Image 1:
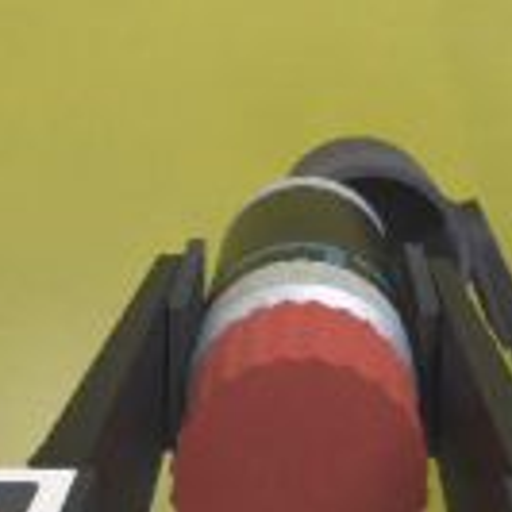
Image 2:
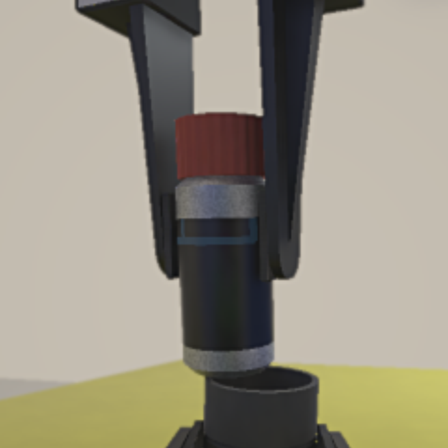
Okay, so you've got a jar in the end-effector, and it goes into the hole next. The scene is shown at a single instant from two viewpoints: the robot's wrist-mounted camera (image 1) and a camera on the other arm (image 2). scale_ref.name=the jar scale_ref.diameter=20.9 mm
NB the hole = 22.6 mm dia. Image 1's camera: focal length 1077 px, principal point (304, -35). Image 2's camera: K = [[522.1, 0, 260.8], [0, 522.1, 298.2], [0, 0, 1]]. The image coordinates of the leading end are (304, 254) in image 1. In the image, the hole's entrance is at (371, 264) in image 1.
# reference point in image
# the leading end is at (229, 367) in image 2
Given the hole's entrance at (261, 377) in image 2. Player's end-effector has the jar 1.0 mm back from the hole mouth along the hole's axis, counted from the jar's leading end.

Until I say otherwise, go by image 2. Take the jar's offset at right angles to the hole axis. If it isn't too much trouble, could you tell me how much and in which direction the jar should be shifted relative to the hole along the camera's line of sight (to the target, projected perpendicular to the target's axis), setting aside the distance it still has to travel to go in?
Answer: 4.7 mm toward the camera
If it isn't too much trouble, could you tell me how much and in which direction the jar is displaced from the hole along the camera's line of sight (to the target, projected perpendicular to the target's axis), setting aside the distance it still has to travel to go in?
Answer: 4.7 mm away from the camera
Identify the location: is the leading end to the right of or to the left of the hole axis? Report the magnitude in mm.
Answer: Left, 7.3 mm
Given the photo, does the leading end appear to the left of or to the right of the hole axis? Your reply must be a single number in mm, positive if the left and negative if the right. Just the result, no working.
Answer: 7.3
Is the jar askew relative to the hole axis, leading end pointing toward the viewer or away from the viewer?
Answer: Away
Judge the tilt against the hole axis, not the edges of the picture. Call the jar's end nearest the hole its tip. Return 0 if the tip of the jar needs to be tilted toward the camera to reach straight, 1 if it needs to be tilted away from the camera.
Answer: 0
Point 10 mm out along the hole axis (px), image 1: (378, 285)
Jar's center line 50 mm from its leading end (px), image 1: (300, 454)
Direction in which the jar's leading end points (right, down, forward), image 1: [0.01, -0.05, 1.00]
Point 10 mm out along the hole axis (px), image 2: (263, 332)
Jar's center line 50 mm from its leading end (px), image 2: (222, 142)
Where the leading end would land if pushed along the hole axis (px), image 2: (229, 371)
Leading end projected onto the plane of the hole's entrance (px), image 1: (304, 252)
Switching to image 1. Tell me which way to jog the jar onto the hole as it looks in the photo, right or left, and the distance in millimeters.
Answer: Right, 8.6 millimeters
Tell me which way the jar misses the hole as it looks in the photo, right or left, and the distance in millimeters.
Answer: Left, 8.6 millimeters
